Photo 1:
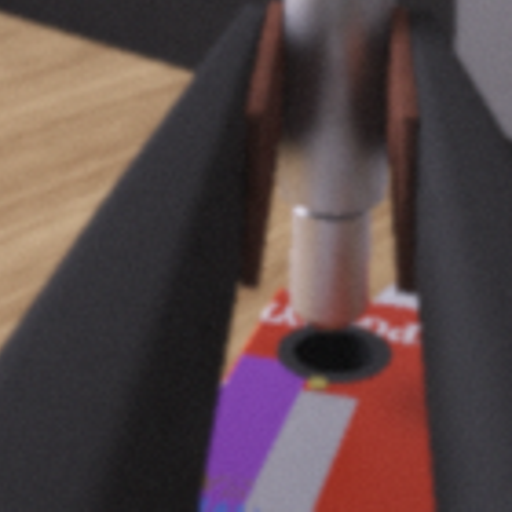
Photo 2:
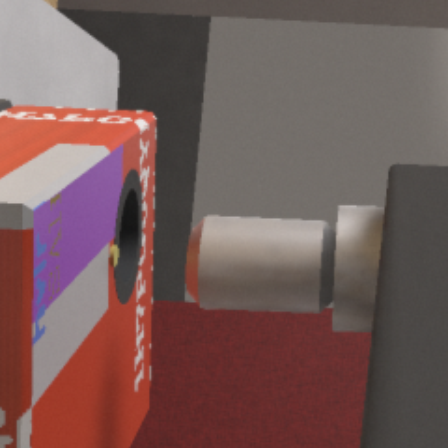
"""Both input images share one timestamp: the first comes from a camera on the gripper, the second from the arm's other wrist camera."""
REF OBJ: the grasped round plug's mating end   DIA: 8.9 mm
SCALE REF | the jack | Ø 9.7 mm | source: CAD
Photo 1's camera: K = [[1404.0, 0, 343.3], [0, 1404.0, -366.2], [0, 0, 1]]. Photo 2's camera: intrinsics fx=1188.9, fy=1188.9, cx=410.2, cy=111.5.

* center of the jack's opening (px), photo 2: (128, 236)
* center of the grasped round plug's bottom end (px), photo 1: (329, 315)
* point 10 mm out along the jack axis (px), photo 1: (336, 267)
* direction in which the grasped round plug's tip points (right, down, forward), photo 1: [-0.03, 1.00, 0.01]
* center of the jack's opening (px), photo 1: (334, 351)
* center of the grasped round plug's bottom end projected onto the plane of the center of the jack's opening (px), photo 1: (327, 379)
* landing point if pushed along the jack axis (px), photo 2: (115, 257)
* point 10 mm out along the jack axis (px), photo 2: (227, 240)
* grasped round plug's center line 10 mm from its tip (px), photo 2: (294, 265)
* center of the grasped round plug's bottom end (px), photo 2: (191, 261)
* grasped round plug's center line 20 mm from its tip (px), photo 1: (334, 139)
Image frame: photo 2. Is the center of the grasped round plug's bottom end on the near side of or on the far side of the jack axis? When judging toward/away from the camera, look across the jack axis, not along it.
near side
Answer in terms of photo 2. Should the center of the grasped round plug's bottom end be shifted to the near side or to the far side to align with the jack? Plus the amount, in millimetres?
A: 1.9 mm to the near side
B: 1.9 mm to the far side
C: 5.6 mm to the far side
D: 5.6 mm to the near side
C
